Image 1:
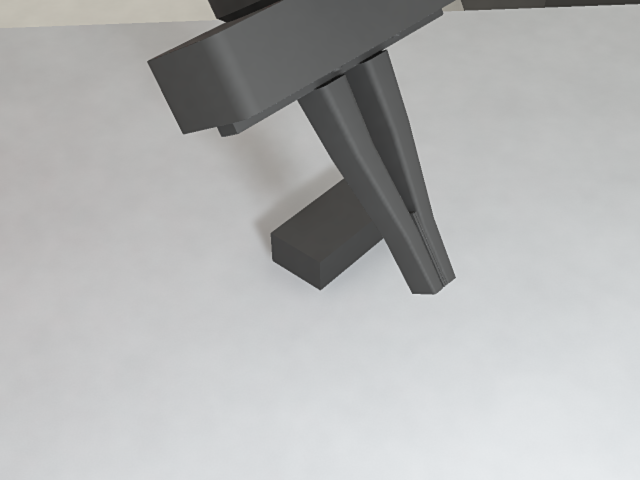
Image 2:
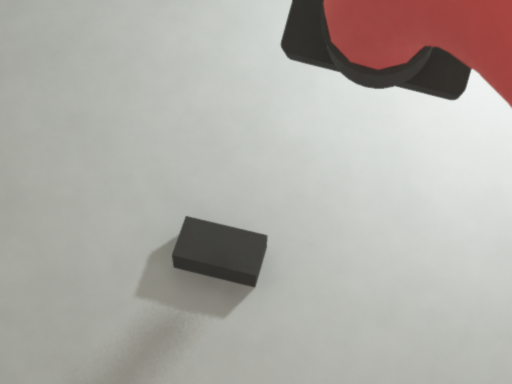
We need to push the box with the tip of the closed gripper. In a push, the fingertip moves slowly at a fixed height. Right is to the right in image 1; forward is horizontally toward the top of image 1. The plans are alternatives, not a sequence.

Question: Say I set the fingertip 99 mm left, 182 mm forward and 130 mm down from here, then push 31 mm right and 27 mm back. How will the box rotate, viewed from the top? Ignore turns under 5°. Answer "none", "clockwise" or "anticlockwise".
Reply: anticlockwise

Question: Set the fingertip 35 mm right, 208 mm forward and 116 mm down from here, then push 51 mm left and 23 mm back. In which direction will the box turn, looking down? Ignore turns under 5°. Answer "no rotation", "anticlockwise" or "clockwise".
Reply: no rotation

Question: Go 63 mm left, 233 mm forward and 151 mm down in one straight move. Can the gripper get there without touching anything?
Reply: No

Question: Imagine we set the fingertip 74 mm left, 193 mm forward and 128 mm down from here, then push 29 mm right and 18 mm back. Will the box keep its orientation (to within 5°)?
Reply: Yes

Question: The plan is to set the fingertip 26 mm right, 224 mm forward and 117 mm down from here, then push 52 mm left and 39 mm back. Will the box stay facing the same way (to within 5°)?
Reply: Yes.

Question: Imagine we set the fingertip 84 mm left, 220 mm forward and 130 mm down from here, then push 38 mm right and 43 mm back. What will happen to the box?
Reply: It slides along with almost no turn.

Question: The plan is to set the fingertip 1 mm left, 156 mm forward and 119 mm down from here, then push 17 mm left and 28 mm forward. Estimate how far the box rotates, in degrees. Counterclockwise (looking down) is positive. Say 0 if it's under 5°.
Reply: 31

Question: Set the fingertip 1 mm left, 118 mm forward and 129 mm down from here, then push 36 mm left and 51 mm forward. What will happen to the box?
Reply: It slides along with almost no turn.
